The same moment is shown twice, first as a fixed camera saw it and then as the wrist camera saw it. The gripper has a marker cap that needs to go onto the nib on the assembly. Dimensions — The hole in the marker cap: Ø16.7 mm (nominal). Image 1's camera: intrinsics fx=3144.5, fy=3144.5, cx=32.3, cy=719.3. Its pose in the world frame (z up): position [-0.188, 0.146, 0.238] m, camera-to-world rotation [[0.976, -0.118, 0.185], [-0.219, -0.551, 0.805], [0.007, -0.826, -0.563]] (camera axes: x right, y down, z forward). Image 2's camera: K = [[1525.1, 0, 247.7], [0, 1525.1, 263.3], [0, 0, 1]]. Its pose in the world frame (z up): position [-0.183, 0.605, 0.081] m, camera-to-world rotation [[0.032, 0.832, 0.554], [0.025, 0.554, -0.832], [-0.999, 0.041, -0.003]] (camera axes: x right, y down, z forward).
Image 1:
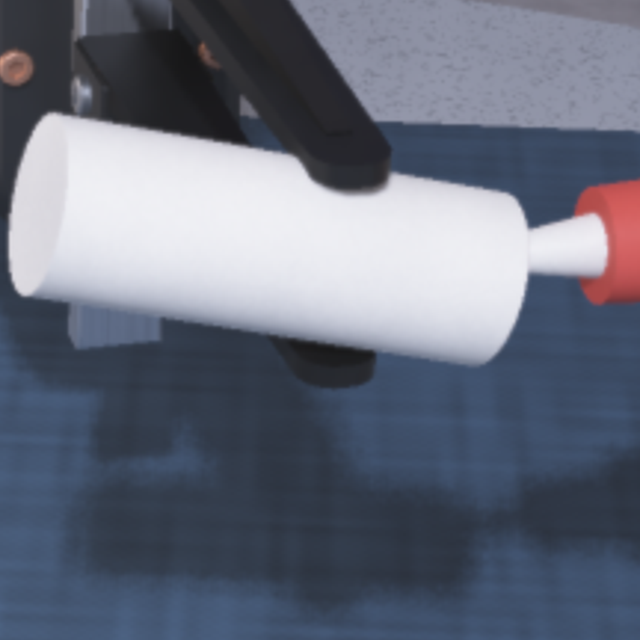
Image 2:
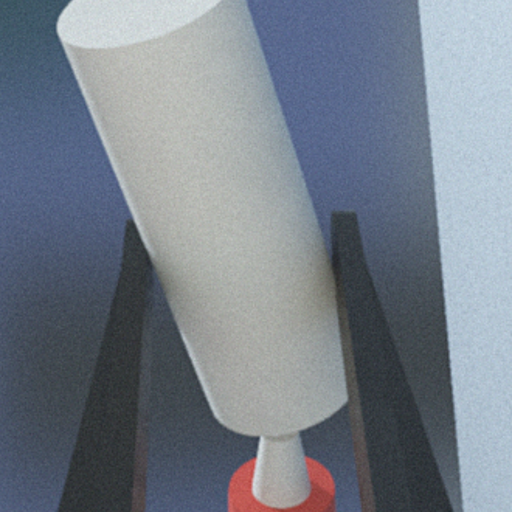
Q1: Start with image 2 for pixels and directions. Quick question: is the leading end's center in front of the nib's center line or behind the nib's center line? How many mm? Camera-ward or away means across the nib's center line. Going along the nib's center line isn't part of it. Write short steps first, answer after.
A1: Image 2: leading end at (286, 382), nib at (280, 430)
Image 1: leading end at (489, 280), nib at (516, 253)
Let g be the gap along the axis, d the offset away from image 2's camera, and s the offset to the right in image 2
s ≈ 1.0 mm
In image 2 it looks 6.0 mm out along the axis: 0.77 g + 0.64 d = 6.0
In image 1 it looks 3.3 mm out along the axis: 0.94 g - 0.3 d + 0.17 s = 3.3
Solving: g = 4.6 mm, d = 3.9 mm
So: Behind, 3.9 mm

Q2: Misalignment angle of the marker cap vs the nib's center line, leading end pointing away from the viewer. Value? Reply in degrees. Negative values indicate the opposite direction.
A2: 2

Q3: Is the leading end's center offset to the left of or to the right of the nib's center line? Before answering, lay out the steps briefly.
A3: Leading end at (286, 382), nib at (280, 430)
Gap along the axis ≈ 4.6 mm
Pushed straight on, it lands at (287, 410)
Its miss has a component of 7.6 px to the right
Scale that way ≈ 7.9 px/mm
Offset = 7.6 / 7.9 = 1.0 mm
So: Right
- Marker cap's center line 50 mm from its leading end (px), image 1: (80, 211)
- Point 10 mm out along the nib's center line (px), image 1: (434, 261)
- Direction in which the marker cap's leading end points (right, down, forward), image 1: [0.95, 0.11, 0.31]
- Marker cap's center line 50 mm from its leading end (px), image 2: (161, 39)
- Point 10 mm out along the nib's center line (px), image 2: (278, 367)
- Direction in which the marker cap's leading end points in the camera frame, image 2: [0.29, 0.78, 0.55]
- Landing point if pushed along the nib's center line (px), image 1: (527, 276)
